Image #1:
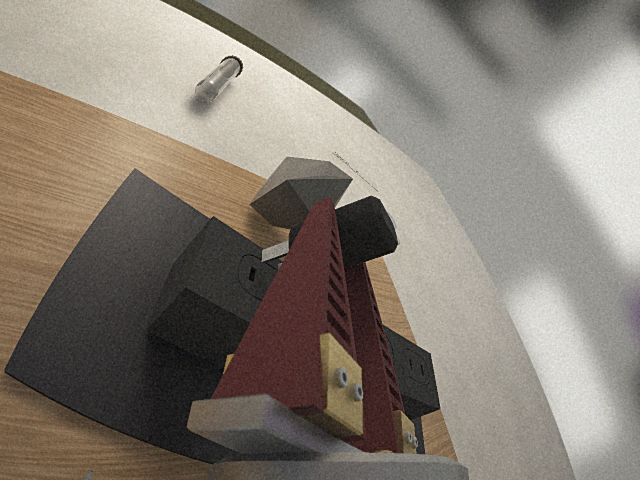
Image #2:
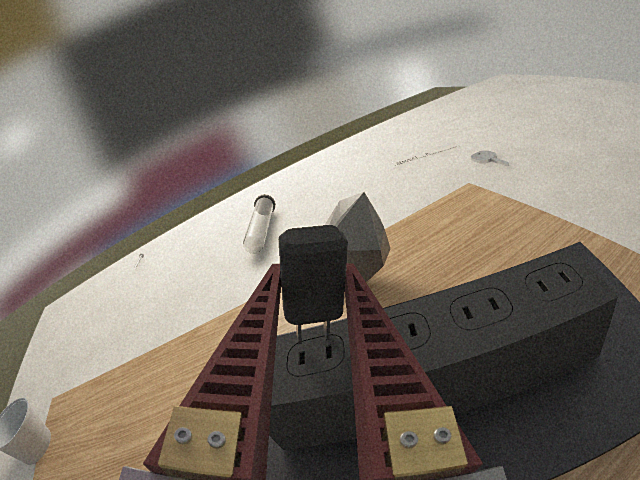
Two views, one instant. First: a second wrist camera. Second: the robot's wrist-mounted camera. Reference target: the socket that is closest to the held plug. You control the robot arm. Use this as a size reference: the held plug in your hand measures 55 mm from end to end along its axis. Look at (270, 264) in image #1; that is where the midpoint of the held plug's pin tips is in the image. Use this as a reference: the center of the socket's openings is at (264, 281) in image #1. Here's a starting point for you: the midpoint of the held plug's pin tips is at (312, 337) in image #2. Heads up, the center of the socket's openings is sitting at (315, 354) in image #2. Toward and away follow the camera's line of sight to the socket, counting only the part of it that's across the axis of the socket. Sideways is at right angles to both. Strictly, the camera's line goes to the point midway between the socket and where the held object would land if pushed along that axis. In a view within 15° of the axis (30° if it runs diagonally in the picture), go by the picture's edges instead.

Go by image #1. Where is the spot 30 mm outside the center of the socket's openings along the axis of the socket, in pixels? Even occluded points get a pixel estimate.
(311, 243)

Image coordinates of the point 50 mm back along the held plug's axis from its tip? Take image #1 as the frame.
(377, 226)

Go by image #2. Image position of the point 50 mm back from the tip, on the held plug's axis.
(312, 246)

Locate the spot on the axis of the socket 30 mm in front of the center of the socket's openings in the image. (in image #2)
(289, 307)

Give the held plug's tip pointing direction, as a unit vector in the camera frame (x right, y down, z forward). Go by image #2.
[0.00, 0.85, 0.53]

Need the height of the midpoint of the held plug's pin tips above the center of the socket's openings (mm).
2.6 mm

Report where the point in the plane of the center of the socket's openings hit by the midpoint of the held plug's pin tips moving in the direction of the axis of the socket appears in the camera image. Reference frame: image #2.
(314, 341)

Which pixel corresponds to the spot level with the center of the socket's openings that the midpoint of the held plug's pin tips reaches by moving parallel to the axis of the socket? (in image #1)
(266, 267)

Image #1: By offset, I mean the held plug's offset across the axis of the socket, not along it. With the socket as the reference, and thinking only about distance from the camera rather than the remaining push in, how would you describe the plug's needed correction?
Closer to the camera

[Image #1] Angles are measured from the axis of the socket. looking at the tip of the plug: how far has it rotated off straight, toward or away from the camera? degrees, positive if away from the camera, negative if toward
-8°

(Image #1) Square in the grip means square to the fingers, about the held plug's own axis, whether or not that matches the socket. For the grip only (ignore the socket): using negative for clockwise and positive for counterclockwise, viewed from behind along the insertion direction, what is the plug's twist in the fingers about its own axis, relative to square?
11°

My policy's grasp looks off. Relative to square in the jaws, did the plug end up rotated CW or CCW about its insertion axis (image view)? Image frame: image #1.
CCW

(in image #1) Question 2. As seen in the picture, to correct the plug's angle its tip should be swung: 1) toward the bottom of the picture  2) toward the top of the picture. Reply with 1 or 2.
1

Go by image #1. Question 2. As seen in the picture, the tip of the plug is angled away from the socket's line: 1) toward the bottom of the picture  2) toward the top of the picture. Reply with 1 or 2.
2

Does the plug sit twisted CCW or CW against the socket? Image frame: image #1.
It sits twisted 11° CCW.

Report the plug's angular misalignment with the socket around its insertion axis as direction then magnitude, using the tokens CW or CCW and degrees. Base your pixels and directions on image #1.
CCW 11
